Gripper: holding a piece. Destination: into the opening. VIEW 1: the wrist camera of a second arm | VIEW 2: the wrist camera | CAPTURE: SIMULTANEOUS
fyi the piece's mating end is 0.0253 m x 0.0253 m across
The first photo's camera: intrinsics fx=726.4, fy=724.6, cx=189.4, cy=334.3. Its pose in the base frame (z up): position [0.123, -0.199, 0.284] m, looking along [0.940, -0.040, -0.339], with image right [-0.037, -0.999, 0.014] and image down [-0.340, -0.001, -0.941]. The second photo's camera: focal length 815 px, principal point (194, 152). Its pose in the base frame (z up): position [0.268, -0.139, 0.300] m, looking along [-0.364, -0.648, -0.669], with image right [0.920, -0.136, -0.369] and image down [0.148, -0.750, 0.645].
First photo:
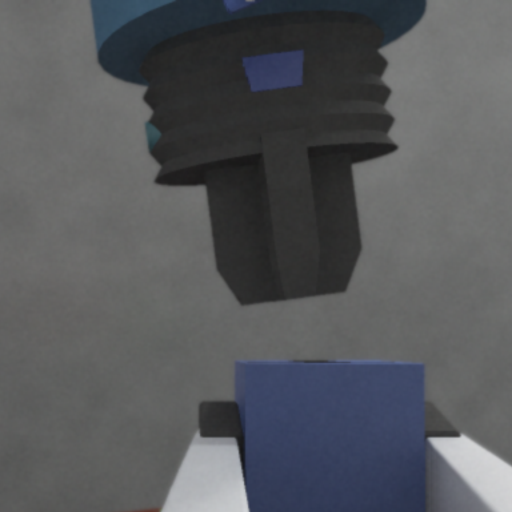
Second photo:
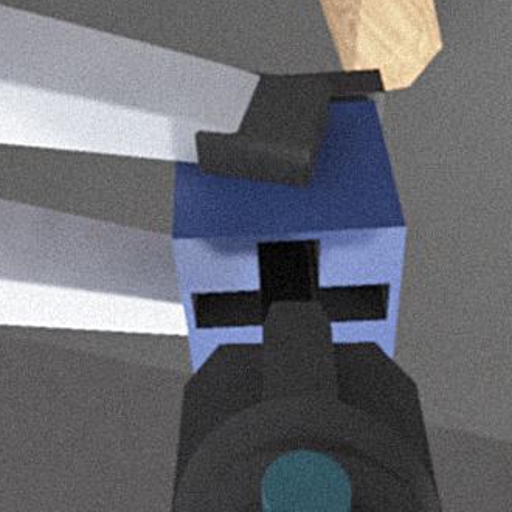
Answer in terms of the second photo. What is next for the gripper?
Swing the piece's back end 2° right and 8° away from the camera, pivoting on its tip. Move the piece 4.7 mm away from the camera. Then guide it straight in.
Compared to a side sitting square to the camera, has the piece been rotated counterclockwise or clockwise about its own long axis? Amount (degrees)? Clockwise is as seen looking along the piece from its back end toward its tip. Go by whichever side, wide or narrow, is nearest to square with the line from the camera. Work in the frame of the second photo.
Clockwise, 1°
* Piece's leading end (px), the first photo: (292, 299)
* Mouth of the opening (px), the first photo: (319, 361)
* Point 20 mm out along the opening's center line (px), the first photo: (318, 250)
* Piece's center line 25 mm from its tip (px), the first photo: (274, 160)
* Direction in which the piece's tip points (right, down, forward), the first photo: [0.13, 0.99, 0.02]
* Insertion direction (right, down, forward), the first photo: [0.00, 1.00, -0.02]
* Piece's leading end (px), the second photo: (297, 357)
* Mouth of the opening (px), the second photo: (290, 306)
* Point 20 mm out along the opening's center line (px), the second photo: (302, 445)
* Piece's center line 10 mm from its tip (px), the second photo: (300, 427)
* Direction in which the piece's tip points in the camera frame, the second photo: [0.07, -0.55, 0.83]
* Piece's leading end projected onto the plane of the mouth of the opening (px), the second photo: (290, 283)
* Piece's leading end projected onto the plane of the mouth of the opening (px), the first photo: (292, 361)
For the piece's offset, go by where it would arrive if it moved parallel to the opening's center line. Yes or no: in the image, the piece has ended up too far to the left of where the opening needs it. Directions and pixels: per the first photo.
Yes
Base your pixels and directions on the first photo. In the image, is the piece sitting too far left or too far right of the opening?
Left
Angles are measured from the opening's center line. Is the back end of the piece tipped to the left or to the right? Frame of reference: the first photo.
left
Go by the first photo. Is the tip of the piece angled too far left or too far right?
Too far right
